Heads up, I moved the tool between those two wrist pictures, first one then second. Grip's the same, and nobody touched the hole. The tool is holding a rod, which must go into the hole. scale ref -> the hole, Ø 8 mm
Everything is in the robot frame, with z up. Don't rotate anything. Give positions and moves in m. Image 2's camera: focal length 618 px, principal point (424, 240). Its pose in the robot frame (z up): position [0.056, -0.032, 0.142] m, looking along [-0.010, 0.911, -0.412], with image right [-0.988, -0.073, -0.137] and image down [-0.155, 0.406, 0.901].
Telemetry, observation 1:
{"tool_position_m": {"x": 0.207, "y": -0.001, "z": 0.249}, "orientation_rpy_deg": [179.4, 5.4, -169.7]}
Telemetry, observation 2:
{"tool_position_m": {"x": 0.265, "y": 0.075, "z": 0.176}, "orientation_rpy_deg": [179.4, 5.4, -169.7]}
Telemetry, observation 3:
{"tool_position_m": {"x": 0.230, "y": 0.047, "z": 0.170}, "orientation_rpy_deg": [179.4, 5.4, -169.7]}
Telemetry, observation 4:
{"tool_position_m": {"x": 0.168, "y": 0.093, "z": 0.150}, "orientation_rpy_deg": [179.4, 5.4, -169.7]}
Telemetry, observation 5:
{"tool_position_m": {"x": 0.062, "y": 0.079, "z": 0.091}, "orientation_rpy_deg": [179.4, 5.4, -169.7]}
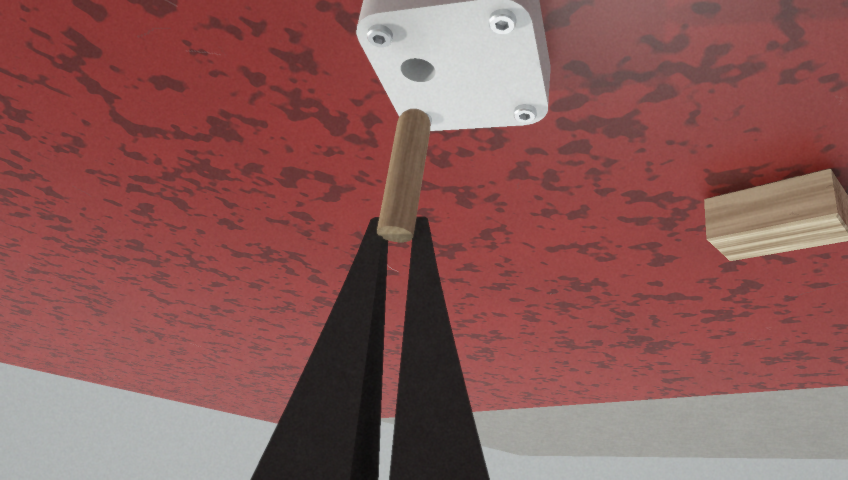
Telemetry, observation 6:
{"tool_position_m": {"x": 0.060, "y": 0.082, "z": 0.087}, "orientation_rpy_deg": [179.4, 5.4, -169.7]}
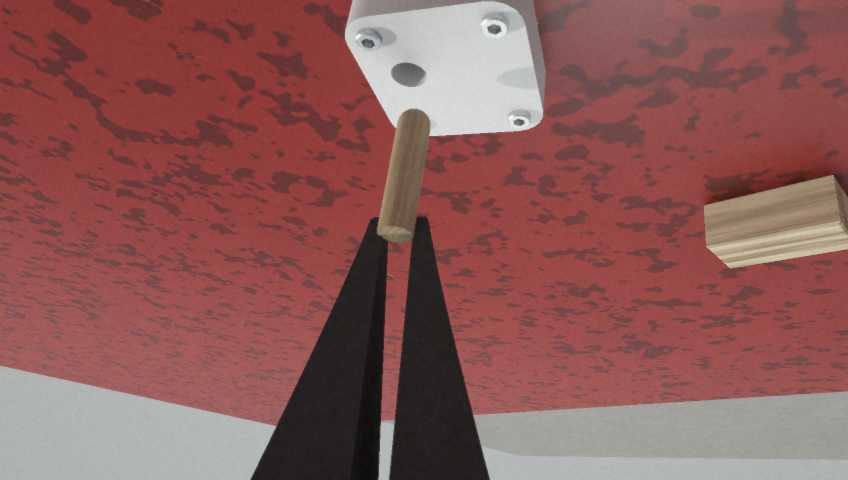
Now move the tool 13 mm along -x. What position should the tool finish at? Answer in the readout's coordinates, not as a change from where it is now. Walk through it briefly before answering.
Now at {"x": 0.060, "y": 0.082, "z": 0.087}
Move by {"x": -0.013, "y": 0.000, "z": 0.000}
x: 0.060 - 0.013 = 0.047
y: 0.082 + 0.000 = 0.082
z: 0.087 + 0.000 = 0.087
Final answer: {"x": 0.047, "y": 0.082, "z": 0.087}
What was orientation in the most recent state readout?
[179.4, 5.4, -169.7]
